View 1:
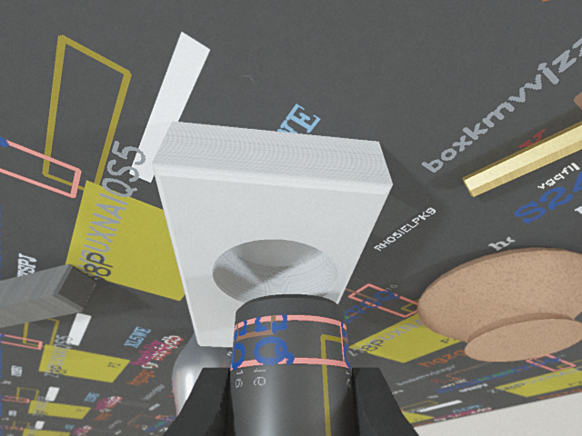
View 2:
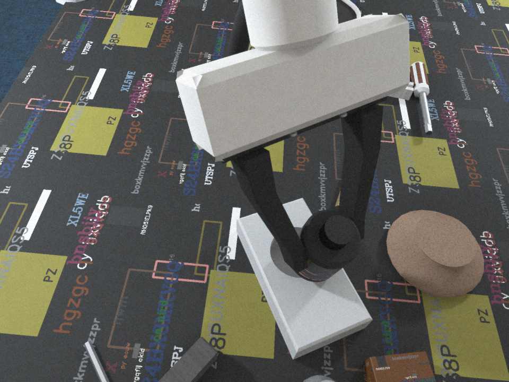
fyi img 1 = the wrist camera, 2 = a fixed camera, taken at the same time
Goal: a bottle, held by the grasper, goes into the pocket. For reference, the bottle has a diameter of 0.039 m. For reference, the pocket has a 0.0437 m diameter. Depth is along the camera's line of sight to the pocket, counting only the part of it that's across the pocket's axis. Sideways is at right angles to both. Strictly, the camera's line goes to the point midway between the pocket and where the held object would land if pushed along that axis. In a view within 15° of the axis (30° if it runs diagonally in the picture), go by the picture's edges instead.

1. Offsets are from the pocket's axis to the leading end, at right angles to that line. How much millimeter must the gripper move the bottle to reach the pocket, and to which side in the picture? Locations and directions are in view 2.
12.0 mm to the left
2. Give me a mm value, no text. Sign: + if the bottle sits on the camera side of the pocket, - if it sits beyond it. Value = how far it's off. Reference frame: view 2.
3.3
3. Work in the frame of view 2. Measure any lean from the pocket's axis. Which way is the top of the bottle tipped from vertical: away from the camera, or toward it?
toward
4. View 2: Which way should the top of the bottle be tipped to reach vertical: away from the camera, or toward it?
away
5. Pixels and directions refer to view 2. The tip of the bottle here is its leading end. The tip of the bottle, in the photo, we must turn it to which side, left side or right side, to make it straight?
right
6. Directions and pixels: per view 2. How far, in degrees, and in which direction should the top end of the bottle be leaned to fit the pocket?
9° to the left
